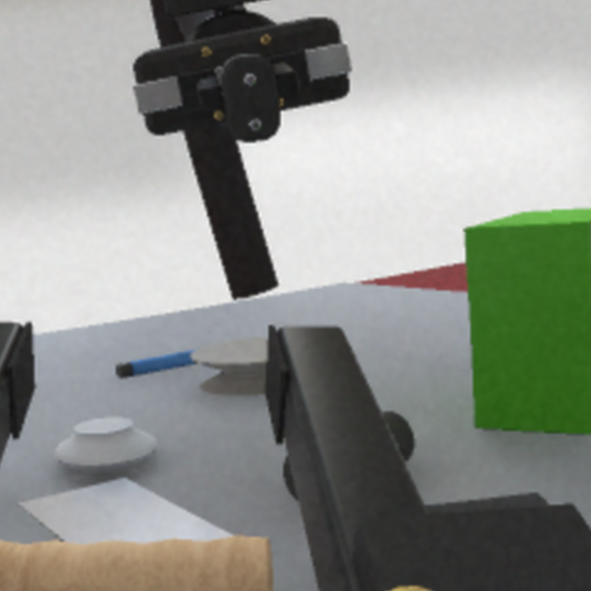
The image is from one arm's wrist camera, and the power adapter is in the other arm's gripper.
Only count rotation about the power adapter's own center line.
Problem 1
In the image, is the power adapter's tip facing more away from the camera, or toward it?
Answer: toward
